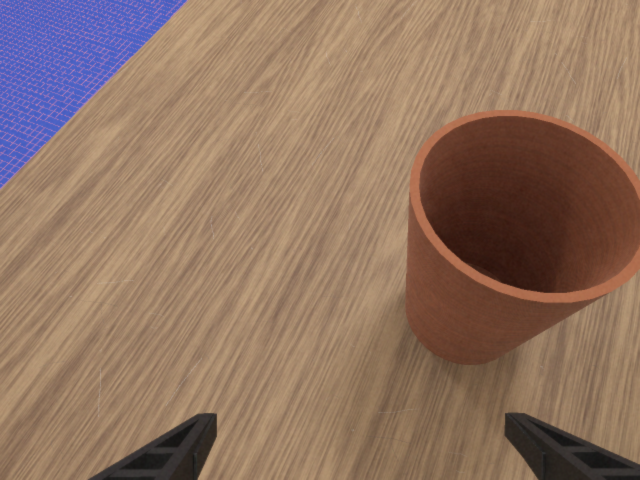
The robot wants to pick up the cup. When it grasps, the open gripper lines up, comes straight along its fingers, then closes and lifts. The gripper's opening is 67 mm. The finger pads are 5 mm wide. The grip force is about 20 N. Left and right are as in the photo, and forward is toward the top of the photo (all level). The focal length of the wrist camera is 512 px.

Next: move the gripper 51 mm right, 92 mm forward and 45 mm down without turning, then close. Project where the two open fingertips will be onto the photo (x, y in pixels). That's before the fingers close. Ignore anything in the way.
[386, 212] and [552, 212]

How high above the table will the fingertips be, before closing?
85 mm

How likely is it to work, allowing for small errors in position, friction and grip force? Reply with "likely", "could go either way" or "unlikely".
likely

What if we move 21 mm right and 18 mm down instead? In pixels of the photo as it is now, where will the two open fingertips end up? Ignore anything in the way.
[309, 439] and [563, 439]

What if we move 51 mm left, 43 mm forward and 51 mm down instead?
[113, 330] and [298, 330]
